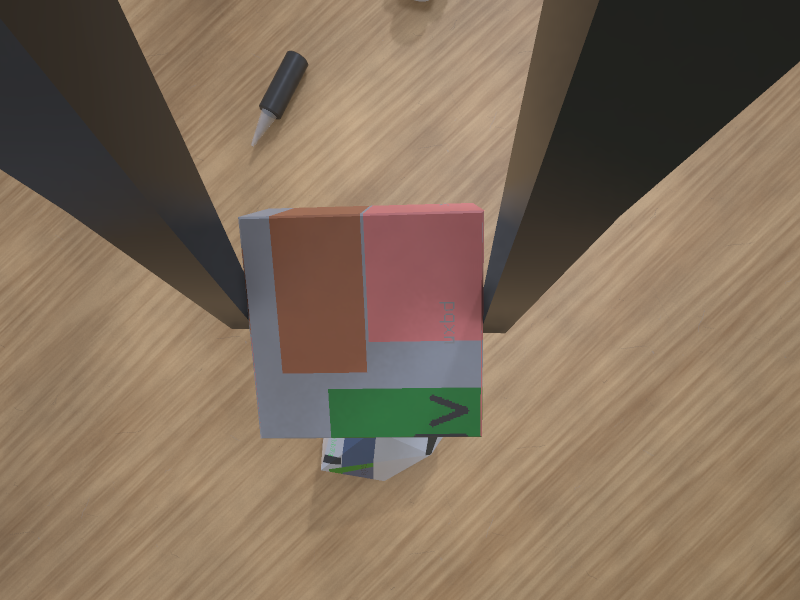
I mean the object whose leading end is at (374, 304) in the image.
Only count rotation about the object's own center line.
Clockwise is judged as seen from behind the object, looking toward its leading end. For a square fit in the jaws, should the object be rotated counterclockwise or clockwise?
Clockwise
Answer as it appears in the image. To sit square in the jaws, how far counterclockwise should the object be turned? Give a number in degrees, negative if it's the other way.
-2
